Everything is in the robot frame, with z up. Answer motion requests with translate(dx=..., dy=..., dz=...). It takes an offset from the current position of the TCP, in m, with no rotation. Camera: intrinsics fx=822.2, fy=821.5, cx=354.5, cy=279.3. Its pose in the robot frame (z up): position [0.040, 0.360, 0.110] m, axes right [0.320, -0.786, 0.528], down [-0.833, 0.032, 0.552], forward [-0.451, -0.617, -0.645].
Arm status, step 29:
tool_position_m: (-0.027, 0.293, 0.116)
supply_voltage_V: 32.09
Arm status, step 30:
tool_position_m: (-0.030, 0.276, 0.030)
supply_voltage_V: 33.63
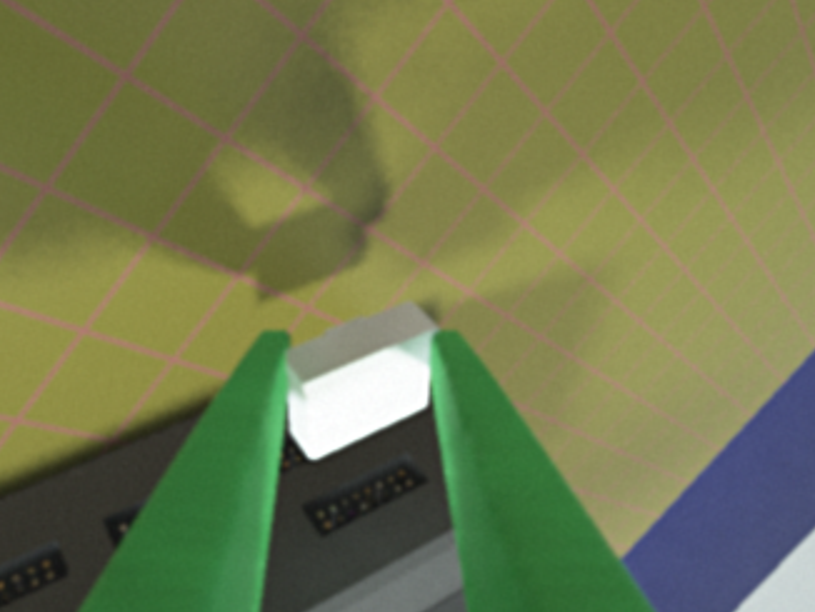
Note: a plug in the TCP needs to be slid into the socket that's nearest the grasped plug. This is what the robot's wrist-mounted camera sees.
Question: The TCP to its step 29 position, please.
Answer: translate(dx=0.003, dy=0.017, dz=0.086)

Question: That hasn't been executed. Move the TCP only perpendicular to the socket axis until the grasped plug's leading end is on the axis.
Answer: translate(dx=0.000, dy=0.000, dz=0.003)
